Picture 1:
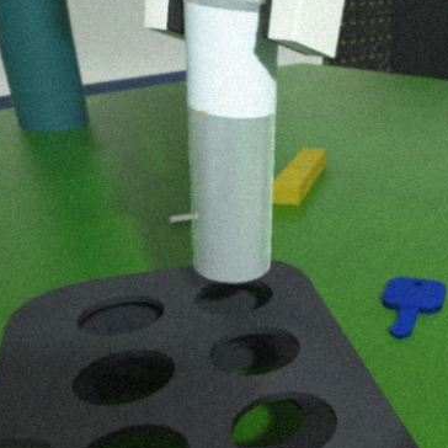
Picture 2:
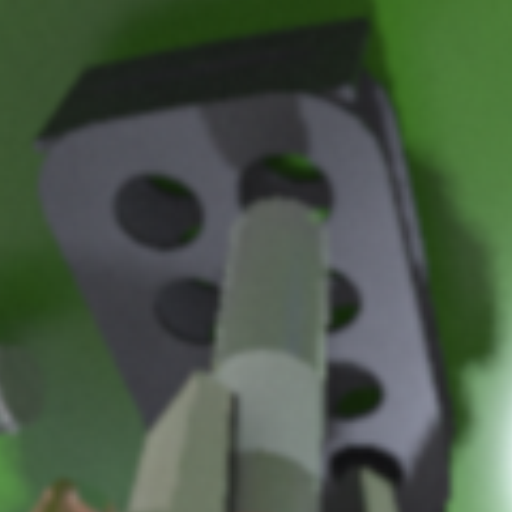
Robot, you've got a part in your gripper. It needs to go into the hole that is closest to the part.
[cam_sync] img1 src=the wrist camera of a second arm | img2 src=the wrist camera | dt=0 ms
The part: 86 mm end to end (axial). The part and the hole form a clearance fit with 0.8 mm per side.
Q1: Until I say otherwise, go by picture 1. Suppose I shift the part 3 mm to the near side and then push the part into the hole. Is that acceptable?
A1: Not yet. That move goes the wrong way. Swing the part's tail end 5° left and 4° to the far side, pivoting on its tip. Move the part 3 mm to the far side. Then push it straight in.
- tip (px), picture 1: (232, 266)
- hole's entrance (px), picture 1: (234, 295)
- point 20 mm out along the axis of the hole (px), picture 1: (226, 228)
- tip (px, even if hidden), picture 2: (280, 234)
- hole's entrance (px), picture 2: (285, 195)
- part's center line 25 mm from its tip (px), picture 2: (272, 319)
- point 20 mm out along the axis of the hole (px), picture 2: (268, 251)
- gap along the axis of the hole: 10 mm
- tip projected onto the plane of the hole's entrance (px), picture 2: (288, 206)
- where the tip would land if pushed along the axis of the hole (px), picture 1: (236, 300)
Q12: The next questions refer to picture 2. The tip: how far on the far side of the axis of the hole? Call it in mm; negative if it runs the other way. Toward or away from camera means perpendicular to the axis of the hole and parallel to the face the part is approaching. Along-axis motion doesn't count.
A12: 2
